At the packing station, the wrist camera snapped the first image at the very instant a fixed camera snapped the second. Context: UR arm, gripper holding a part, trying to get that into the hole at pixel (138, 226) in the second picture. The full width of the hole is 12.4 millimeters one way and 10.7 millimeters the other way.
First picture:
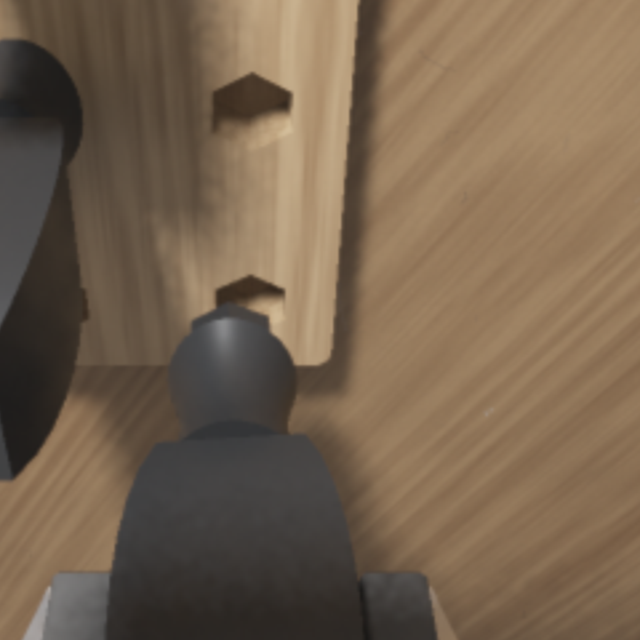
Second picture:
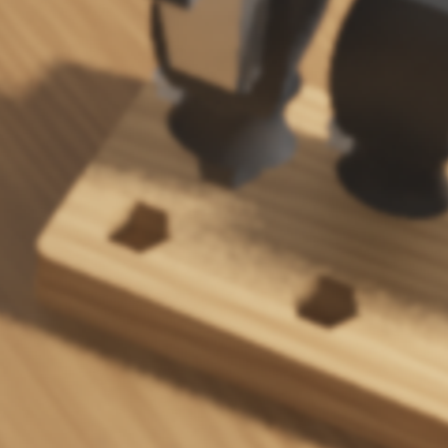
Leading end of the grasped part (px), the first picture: (231, 333)
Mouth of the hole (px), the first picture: (250, 304)
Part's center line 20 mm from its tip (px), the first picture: (235, 463)
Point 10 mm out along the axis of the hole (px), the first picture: (250, 352)
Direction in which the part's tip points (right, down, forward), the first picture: [-0.03, -0.57, 0.82]
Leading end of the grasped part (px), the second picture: (227, 166)
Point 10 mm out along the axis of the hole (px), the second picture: (141, 186)
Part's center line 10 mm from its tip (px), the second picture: (231, 125)
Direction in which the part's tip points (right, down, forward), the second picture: [-0.09, 0.73, 0.68]
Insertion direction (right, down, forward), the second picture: [-0.10, 0.75, 0.66]
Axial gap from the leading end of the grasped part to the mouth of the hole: 19.7 mm
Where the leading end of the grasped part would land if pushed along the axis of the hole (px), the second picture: (218, 245)
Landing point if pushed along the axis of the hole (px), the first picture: (232, 235)

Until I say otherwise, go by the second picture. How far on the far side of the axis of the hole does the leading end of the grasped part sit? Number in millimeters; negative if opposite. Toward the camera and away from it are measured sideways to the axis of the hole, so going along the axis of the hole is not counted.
-2.4

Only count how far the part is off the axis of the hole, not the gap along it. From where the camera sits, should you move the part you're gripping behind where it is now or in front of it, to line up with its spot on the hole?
Behind

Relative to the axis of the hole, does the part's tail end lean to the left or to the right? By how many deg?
Left, 1 deg

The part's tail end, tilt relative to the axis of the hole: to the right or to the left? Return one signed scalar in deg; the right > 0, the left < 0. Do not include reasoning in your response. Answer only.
-1

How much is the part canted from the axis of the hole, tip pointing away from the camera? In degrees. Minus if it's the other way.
+1

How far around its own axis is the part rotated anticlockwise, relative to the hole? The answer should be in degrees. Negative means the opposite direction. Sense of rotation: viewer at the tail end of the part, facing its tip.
+3
